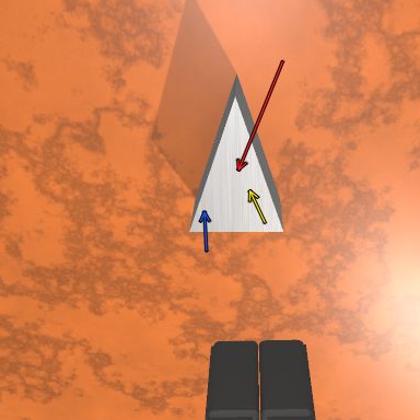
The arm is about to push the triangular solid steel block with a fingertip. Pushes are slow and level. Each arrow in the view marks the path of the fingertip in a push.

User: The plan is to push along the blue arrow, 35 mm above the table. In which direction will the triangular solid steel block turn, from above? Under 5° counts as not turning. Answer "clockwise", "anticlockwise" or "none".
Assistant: clockwise
